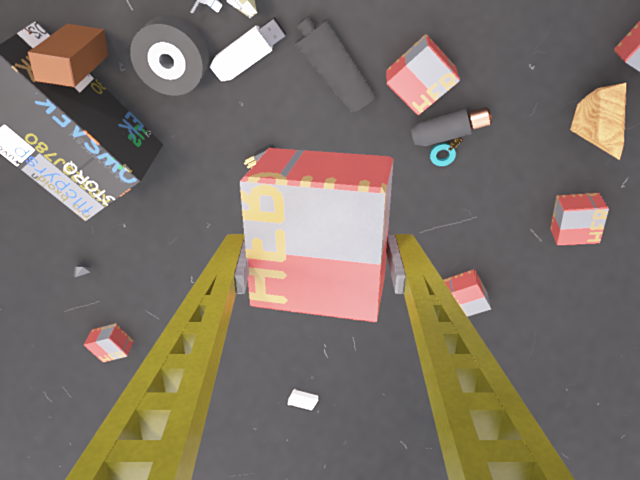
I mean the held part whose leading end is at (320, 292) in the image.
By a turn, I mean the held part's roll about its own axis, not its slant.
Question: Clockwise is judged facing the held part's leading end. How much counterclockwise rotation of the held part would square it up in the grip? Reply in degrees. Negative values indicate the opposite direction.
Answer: -12

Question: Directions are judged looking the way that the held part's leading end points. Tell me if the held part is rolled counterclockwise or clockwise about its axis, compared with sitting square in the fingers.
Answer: clockwise

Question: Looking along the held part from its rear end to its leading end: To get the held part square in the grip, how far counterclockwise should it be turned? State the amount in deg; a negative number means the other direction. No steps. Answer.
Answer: 12
